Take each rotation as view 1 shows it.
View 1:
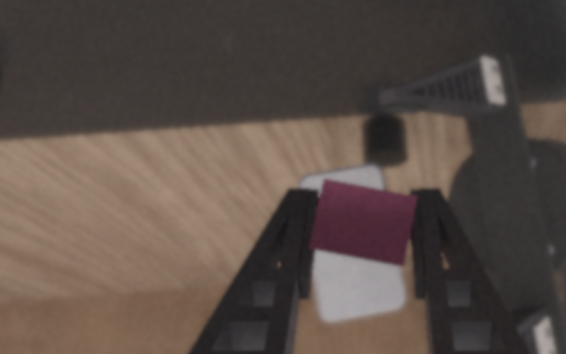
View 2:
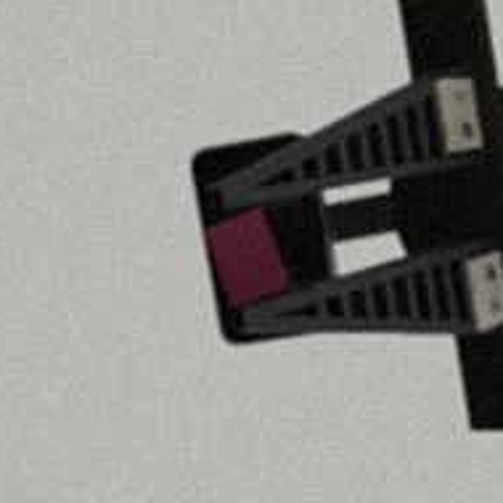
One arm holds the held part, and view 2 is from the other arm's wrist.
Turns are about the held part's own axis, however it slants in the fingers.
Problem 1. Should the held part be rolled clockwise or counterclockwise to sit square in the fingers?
Counterclockwise
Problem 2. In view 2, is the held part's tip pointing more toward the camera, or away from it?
Toward
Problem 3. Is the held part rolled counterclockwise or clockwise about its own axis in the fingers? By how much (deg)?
11 degrees clockwise
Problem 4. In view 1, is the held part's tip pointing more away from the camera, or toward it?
Away
